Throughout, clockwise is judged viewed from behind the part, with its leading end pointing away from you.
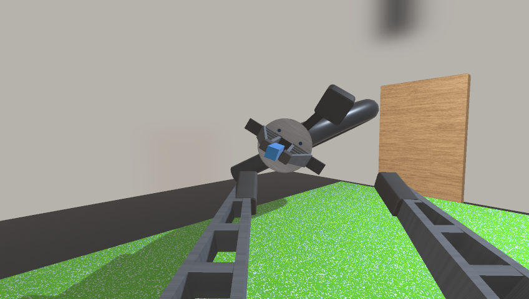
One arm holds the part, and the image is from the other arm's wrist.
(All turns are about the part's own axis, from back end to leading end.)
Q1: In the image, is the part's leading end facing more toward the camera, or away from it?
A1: Toward
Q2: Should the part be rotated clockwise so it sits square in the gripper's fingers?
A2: No
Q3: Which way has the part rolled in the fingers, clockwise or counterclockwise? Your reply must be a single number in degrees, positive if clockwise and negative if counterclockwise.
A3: +12
